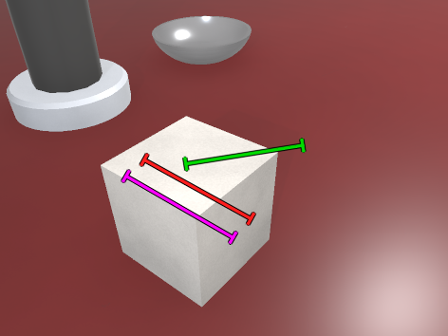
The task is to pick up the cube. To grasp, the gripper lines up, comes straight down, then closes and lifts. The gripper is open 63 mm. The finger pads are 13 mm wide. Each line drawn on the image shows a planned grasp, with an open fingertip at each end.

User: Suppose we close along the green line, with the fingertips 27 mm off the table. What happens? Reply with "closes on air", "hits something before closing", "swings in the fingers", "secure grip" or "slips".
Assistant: hits something before closing
